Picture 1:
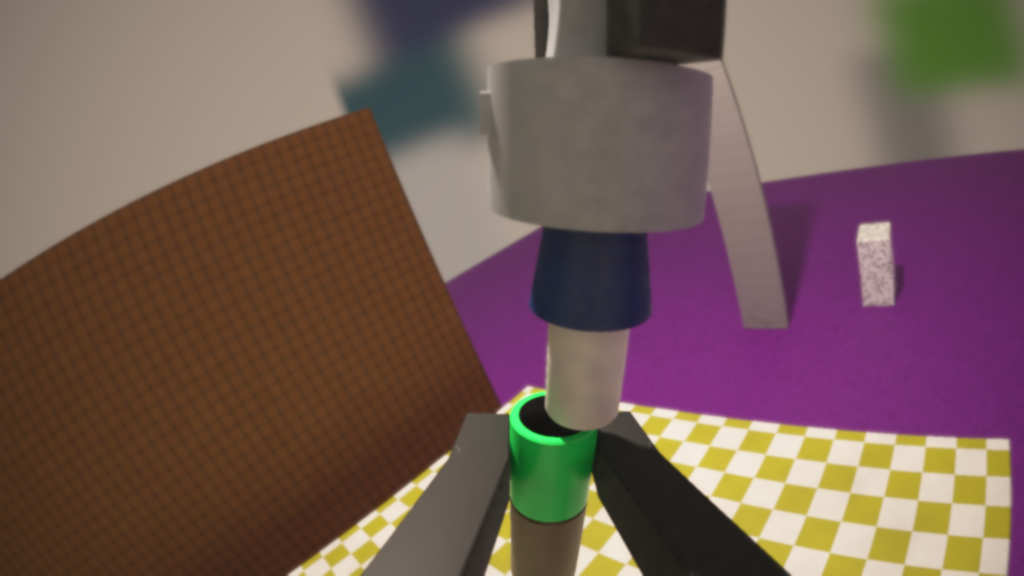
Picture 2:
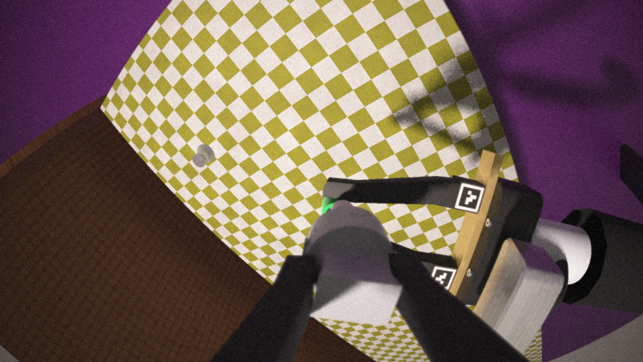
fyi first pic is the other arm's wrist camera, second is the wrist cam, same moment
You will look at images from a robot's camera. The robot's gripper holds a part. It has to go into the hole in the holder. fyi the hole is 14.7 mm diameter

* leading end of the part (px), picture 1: [581, 408]
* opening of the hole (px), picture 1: [554, 414]
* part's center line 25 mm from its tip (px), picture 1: [591, 289]
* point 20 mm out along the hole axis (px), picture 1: [559, 325]
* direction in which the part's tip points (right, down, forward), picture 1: [0.00, 0.93, 0.36]
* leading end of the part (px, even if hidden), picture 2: [342, 211]
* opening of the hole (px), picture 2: [336, 217]
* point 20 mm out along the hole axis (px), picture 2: [338, 231]
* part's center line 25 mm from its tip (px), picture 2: [344, 229]
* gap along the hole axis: 2.9 mm
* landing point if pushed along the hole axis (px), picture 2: [342, 210]
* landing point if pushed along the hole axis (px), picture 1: [580, 420]
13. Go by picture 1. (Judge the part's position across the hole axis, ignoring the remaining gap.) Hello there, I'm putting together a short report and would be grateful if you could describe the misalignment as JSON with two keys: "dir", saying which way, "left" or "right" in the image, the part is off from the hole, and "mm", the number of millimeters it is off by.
{"dir": "right", "mm": 5.3}
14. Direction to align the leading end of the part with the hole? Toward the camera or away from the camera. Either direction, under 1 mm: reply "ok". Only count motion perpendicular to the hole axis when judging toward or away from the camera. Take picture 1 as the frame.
away
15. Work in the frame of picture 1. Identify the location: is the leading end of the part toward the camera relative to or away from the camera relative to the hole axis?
toward
